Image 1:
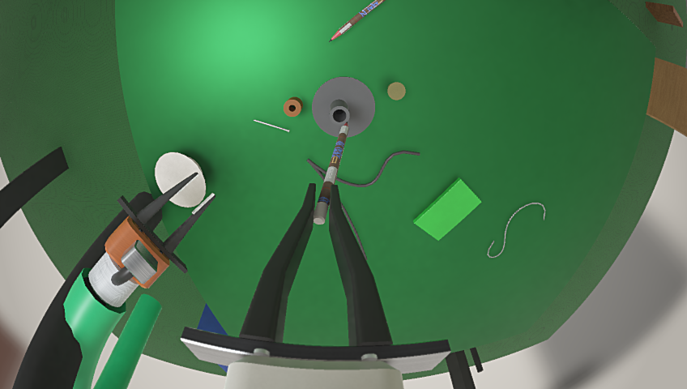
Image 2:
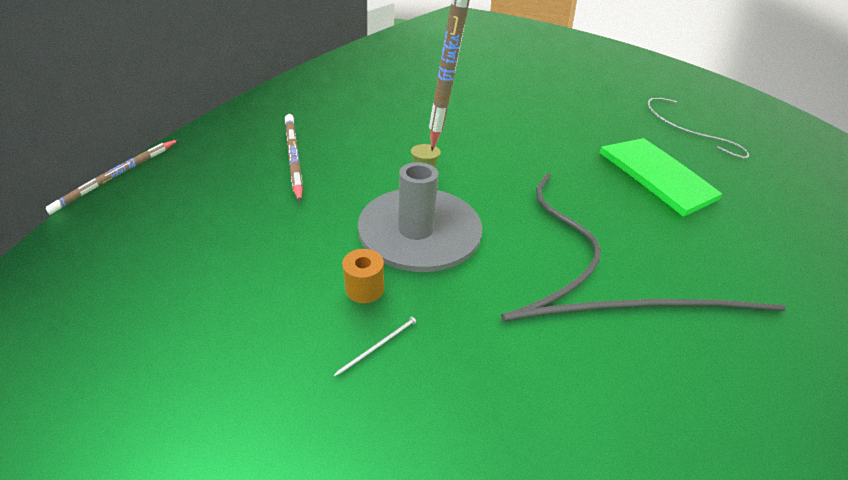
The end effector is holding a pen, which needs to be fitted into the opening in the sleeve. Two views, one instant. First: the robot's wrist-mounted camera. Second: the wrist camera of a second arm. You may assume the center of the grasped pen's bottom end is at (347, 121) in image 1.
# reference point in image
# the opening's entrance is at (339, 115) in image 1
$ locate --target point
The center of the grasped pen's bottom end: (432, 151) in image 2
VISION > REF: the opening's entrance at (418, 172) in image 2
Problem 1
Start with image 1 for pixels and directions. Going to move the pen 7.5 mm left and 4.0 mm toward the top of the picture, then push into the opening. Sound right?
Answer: No. Swing the pen's back end 10 degrees right and 9 degrees toward the top of the picture, pivoting on its leading end. Then make that move, and push it straight in.
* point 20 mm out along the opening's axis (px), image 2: (420, 140)
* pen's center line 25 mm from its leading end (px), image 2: (438, 115)
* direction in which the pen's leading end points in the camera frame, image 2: [-0.12, 0.59, 0.80]
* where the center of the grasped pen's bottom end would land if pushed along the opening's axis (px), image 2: (430, 168)
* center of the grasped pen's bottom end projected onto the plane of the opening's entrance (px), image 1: (346, 119)

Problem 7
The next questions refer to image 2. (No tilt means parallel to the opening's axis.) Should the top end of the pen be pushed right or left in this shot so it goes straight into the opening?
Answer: Left.

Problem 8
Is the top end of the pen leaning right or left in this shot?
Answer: Right.
